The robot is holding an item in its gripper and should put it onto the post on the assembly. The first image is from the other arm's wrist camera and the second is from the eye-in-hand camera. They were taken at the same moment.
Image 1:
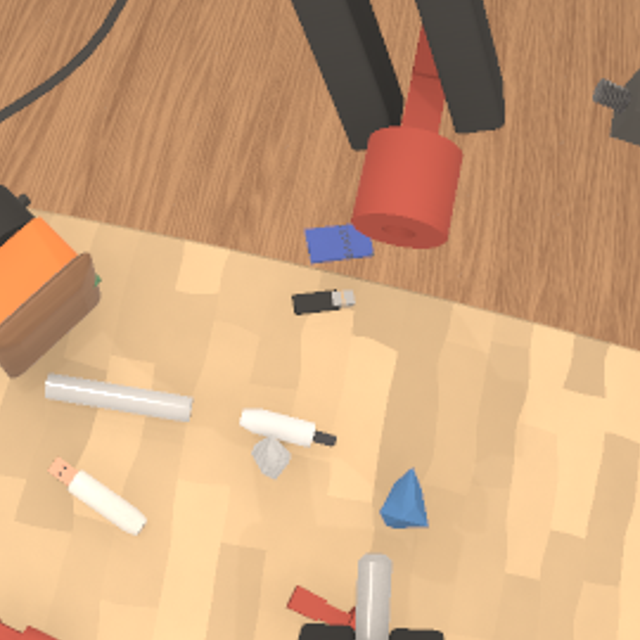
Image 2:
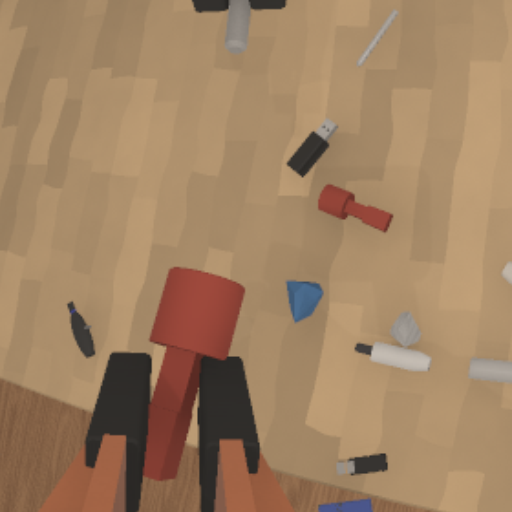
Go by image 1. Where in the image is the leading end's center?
(398,231)
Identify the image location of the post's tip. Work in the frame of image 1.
(375,554)
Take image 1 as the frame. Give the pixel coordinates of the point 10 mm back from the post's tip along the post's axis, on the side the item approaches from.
(378,492)
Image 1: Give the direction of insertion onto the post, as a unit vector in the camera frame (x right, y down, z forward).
[-0.05, 1.00, -0.07]
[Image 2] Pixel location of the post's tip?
(235,50)
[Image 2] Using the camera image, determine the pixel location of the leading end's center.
(207,279)
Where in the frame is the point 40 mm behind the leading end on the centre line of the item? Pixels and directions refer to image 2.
(156,459)
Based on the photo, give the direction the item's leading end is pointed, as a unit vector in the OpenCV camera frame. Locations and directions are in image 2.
[0.27, -0.93, 0.25]
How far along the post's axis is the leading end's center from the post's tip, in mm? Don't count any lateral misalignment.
54.6 mm
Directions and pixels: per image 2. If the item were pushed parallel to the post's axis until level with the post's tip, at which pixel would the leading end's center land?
(233,59)
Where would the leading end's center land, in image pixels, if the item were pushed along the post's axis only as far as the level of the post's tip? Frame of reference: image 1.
(384,553)
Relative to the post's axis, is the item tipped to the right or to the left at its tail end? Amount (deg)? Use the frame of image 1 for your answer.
right, 9°
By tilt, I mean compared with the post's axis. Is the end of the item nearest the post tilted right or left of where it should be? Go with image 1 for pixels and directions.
left
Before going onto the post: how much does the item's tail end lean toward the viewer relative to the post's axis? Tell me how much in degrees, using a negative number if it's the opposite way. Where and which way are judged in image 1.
-1
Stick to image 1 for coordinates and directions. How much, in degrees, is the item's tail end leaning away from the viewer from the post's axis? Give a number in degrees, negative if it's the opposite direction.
1
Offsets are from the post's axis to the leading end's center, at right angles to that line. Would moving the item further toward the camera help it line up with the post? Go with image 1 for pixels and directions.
Yes
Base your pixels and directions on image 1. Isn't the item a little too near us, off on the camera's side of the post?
No
